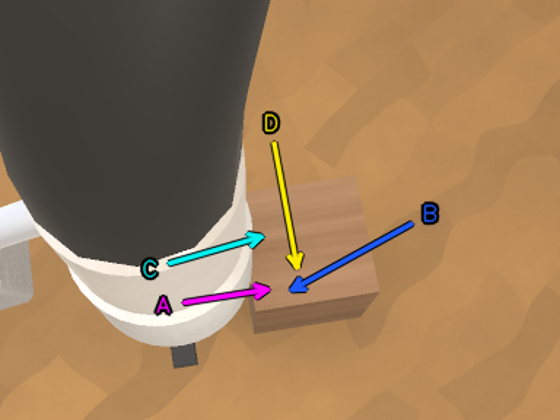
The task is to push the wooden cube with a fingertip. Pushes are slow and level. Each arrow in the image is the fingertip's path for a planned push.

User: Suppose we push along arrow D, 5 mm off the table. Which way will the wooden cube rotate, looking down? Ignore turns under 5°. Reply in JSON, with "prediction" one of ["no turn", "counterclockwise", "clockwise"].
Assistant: {"prediction": "no turn"}
